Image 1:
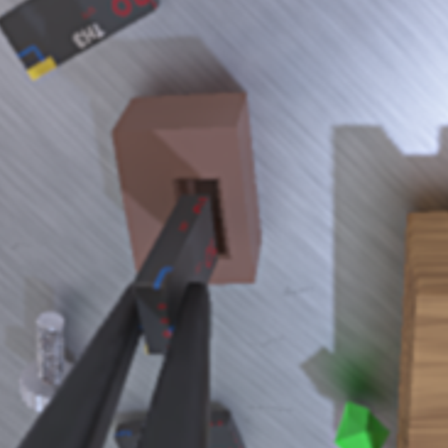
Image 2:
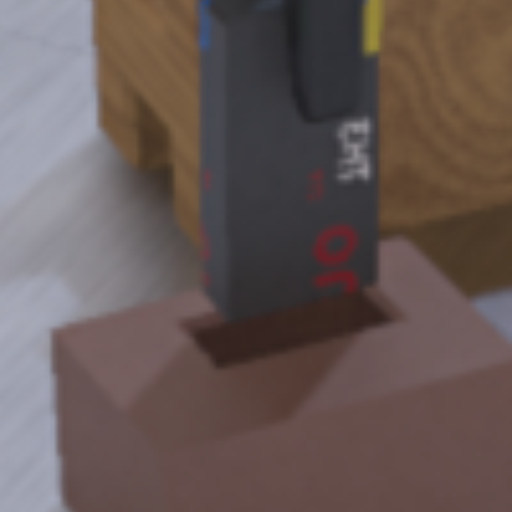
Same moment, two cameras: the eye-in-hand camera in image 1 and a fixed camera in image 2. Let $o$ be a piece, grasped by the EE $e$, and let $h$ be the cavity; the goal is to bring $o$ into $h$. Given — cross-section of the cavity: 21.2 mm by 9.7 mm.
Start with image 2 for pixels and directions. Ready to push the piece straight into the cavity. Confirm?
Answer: Not yet. Tilt the piece's rear end 5° to the far side, pivoting on its tip. Then guide it straight in.
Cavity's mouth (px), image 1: (202, 219)
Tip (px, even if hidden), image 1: (200, 227)
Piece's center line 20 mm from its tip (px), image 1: (178, 272)
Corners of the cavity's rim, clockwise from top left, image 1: (176, 182), (216, 180), (226, 256), (188, 257)
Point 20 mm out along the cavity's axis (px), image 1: (188, 263)
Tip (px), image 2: (290, 291)
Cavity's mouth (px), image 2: (291, 320)
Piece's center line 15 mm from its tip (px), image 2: (289, 176)
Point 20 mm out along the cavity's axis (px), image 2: (284, 160)
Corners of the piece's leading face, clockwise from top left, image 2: (208, 296), (349, 259), (372, 286), (229, 323)
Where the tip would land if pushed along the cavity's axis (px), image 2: (291, 320)
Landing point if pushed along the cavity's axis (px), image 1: (202, 219)
